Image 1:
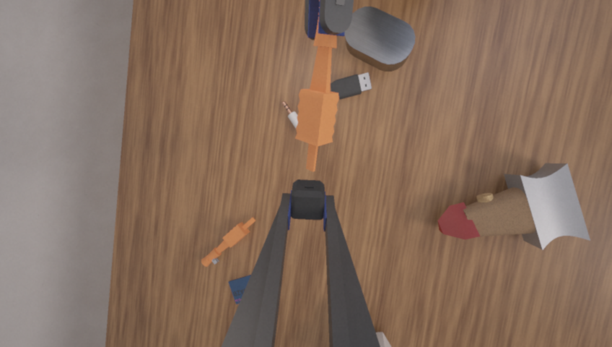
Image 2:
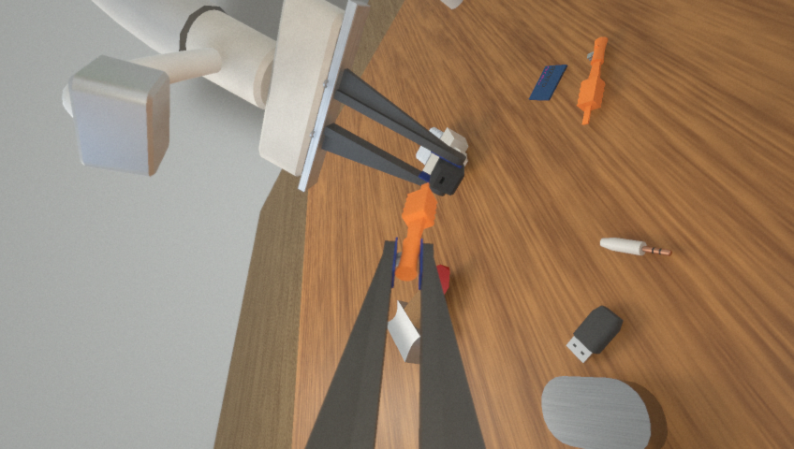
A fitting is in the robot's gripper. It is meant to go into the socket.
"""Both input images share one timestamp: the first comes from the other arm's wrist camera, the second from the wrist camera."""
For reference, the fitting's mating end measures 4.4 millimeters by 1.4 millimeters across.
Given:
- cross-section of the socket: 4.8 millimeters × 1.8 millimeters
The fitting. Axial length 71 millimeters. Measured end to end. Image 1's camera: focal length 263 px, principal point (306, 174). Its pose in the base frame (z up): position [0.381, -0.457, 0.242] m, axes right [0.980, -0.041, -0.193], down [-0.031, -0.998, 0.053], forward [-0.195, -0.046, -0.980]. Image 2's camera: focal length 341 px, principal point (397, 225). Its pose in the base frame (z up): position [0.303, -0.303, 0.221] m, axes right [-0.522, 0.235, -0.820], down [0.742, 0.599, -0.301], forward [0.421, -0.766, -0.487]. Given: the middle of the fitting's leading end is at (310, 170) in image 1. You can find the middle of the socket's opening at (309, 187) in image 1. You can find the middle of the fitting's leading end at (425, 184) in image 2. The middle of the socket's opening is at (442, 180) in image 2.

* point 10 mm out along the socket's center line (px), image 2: (441, 188)

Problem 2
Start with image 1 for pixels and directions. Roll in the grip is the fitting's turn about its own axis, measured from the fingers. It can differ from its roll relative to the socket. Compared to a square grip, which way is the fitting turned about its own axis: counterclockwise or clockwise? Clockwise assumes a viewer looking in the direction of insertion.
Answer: counterclockwise
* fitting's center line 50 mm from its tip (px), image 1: (324, 52)
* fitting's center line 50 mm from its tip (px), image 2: (413, 240)
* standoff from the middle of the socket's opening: 14.3 mm
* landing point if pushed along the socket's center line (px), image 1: (309, 196)

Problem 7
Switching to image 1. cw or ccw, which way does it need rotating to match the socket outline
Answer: ccw
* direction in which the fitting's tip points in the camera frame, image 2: [0.17, -0.60, 0.78]

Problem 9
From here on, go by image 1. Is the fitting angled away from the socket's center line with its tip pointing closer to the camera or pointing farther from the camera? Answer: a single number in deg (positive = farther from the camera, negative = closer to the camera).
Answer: -1

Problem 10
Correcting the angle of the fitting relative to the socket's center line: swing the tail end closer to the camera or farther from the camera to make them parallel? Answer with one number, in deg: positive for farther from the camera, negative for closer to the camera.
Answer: -1

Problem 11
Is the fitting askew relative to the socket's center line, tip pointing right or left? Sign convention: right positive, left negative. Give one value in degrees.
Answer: -3
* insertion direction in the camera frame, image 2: [0.16, -0.55, 0.82]
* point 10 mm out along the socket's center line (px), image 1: (310, 169)

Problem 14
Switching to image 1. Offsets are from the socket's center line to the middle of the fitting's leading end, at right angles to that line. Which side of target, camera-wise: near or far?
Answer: Near.
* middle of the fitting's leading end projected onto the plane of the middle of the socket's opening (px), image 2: (427, 173)
